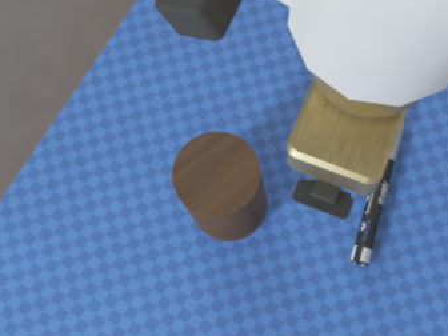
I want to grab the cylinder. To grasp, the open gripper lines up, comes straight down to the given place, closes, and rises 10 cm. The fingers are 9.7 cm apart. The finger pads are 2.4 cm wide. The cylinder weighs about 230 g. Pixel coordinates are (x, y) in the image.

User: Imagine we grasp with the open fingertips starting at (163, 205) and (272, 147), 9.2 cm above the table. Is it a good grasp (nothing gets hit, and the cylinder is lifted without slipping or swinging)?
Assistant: Yes.
